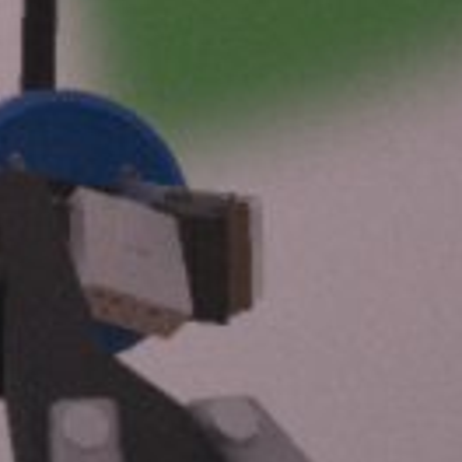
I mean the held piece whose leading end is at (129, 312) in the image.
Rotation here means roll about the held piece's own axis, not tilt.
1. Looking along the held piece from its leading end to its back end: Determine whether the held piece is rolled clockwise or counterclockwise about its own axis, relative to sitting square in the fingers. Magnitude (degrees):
16° clockwise
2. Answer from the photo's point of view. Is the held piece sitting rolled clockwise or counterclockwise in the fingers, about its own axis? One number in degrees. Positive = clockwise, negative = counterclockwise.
16
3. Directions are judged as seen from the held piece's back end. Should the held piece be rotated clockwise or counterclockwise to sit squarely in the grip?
Clockwise
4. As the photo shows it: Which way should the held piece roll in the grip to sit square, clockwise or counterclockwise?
Counterclockwise
